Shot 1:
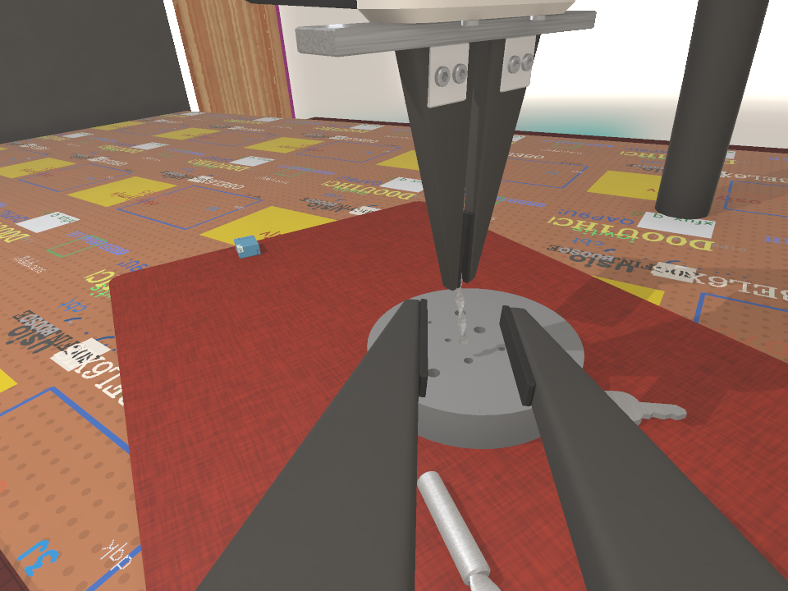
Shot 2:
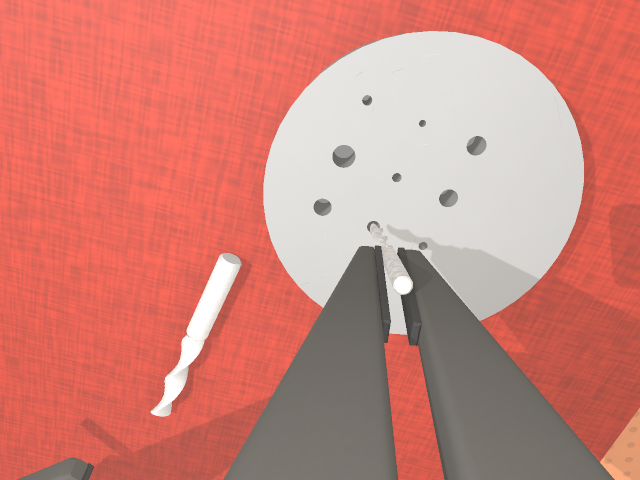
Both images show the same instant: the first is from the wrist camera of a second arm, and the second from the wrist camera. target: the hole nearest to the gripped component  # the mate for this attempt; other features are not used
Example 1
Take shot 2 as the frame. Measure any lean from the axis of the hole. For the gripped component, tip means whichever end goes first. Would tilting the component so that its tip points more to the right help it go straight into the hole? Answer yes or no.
yes
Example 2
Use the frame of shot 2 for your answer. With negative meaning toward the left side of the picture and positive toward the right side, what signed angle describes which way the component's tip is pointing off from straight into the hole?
-4°
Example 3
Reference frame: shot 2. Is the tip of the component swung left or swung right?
It's swung left.
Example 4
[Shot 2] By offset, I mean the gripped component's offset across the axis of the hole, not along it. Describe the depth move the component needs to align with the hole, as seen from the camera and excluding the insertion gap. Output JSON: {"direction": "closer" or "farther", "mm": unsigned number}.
{"direction": "farther", "mm": 3}
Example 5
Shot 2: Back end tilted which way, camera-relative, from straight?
Toward the camera.
